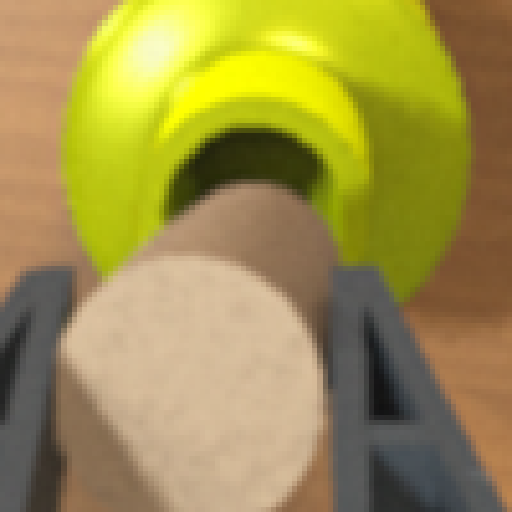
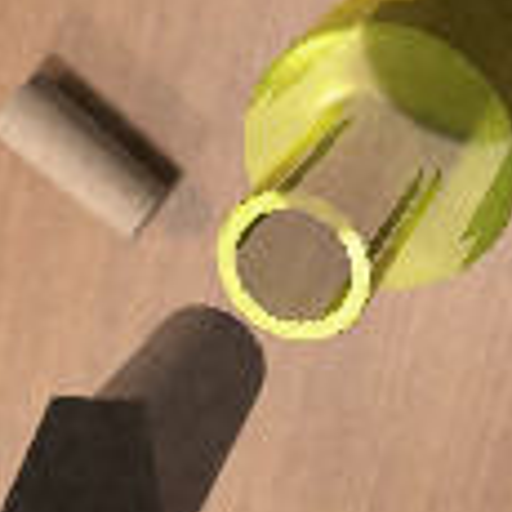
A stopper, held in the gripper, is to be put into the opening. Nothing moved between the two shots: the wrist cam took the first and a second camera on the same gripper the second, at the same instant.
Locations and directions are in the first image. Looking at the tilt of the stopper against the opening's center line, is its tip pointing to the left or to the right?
right
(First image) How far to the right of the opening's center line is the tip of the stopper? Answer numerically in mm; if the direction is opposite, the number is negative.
1.2
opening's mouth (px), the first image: (252, 217)
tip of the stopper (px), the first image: (254, 273)
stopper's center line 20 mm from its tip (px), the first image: (226, 323)
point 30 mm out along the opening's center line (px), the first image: (241, 276)
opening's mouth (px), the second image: (292, 266)
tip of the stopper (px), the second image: (210, 357)
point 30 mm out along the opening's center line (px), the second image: (219, 359)
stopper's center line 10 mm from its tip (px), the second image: (180, 400)
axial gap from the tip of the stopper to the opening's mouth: 32.0 mm
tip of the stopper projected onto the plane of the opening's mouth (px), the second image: (288, 258)
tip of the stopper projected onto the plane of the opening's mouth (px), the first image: (264, 210)
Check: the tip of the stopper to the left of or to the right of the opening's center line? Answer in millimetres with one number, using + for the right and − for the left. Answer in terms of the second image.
-0.6
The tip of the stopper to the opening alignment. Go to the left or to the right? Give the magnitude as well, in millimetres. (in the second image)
0.6 mm right
